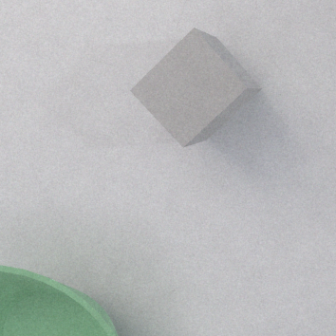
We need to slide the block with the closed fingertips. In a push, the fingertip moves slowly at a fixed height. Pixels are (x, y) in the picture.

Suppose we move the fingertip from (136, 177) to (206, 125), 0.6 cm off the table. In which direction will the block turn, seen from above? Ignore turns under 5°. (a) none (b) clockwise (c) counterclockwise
c
